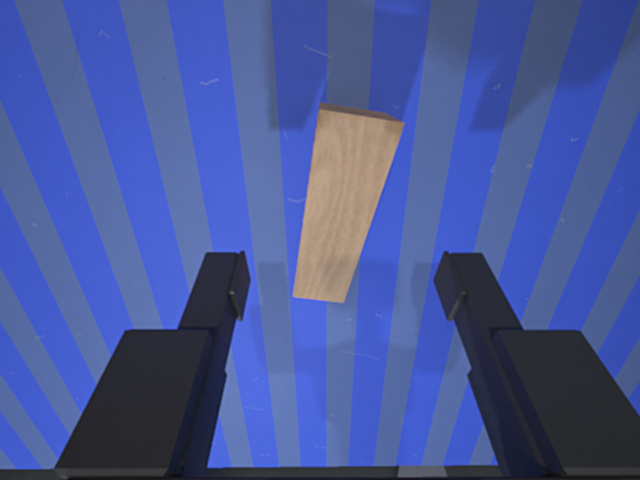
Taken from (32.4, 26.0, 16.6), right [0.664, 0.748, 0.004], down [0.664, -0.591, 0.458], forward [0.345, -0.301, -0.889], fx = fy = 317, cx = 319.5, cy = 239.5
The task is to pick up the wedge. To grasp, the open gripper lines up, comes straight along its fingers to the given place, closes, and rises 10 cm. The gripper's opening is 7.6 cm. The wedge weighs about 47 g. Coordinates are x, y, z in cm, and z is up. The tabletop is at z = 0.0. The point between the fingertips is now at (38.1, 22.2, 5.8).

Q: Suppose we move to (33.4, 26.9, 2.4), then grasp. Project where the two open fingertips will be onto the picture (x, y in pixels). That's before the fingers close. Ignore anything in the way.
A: (255, 78) and (445, 79)

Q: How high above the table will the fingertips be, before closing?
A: 2.4 cm

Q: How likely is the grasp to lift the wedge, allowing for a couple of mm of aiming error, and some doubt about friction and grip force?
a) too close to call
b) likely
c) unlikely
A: c
